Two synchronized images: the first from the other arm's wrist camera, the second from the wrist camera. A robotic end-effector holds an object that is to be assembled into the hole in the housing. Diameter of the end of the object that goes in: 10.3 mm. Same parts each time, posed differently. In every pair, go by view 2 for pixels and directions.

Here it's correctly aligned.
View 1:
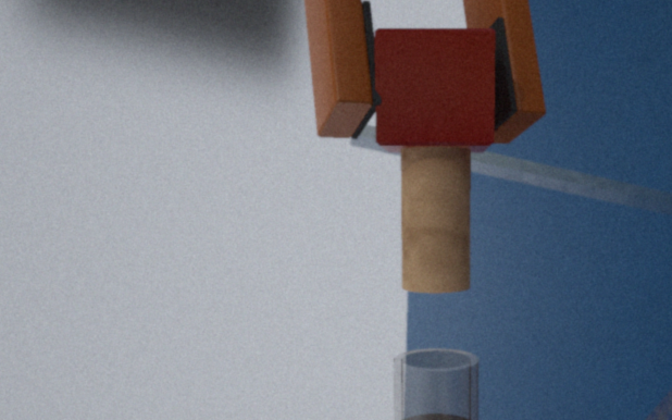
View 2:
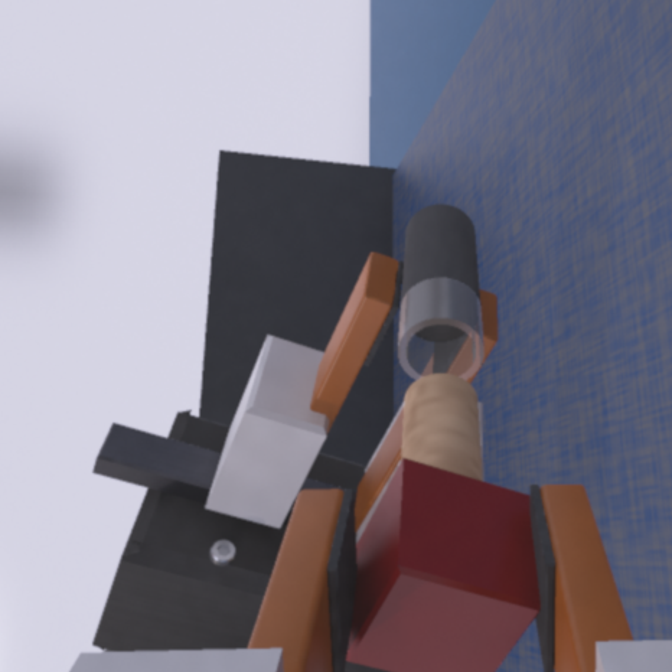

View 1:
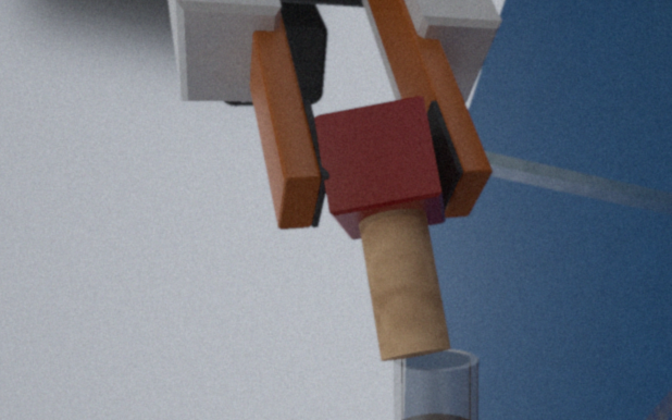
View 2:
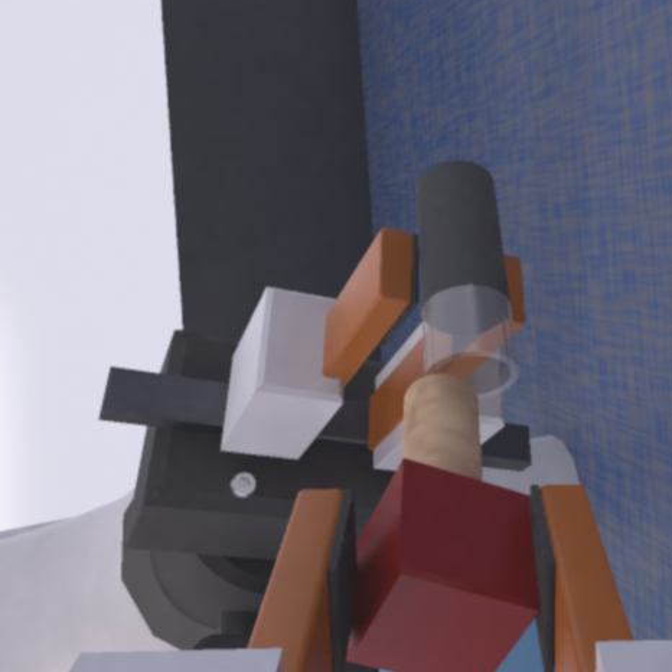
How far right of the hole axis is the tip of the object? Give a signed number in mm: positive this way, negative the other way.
-5
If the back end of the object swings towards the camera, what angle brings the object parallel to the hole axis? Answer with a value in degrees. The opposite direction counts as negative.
-20
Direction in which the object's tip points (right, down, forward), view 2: [-0.01, -0.50, 0.87]

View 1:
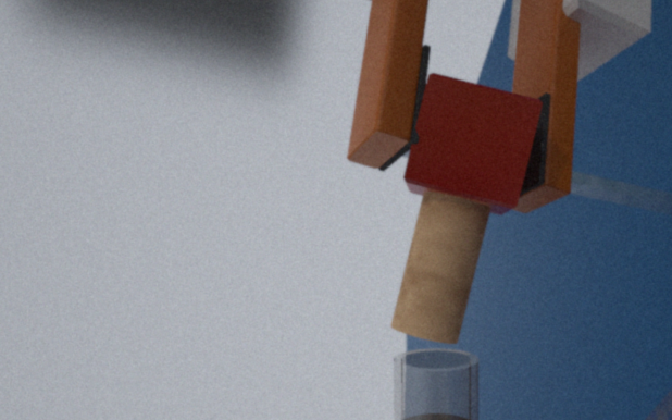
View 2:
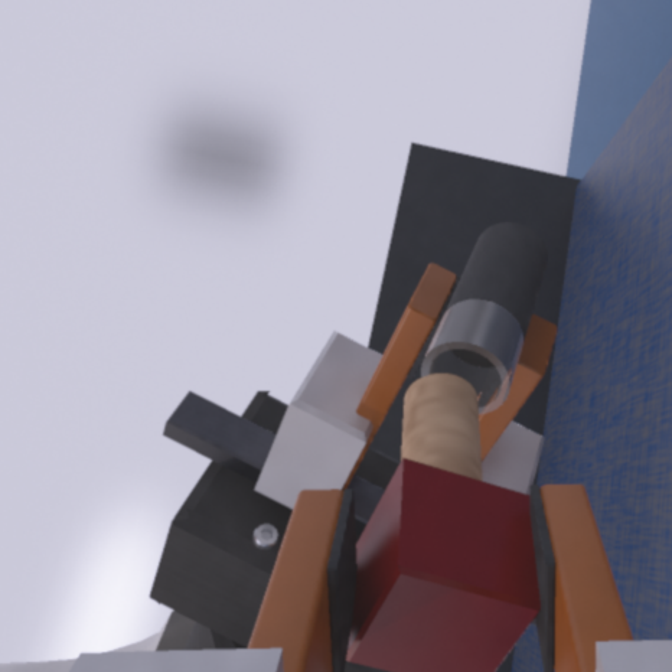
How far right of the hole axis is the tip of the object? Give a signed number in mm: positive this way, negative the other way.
-2
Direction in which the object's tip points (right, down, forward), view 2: [-0.01, -0.50, 0.87]
